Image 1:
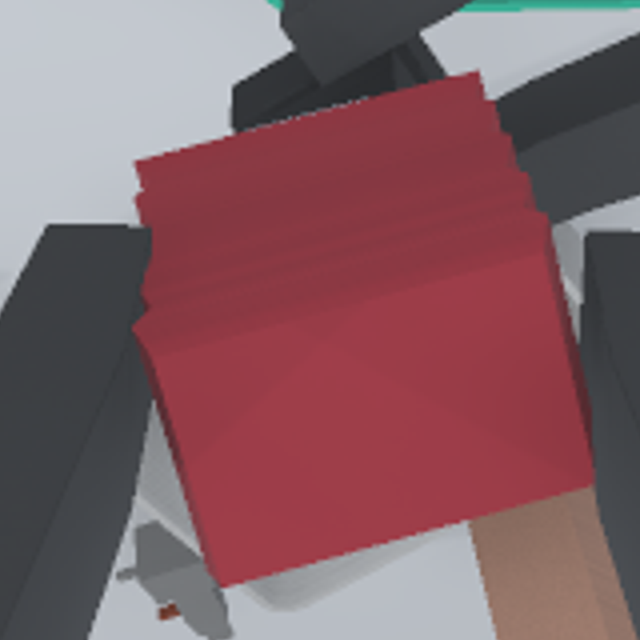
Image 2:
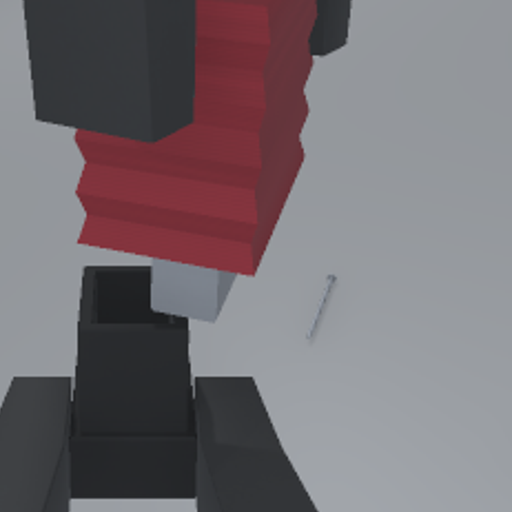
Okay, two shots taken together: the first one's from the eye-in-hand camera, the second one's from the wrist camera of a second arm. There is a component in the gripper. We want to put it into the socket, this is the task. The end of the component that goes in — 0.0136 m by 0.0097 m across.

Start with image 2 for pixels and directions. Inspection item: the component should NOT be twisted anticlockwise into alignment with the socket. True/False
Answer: False
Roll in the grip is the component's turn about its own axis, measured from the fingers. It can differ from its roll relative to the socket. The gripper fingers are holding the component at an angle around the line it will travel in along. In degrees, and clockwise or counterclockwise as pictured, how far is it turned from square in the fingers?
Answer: 14 degrees, counterclockwise
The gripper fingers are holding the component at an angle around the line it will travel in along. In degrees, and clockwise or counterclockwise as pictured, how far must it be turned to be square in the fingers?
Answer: 14 degrees, clockwise
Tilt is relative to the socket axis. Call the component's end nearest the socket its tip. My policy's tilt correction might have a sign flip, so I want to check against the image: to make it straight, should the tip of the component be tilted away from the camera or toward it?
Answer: The tip should be tilted toward the camera.
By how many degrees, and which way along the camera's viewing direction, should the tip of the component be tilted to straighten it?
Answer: 6° toward the camera
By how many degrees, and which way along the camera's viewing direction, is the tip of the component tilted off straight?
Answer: 6° away from the camera
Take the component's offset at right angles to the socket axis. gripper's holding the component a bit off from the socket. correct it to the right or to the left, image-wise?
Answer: to the left
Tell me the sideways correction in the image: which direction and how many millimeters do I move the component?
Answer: Left, 9.4 mm
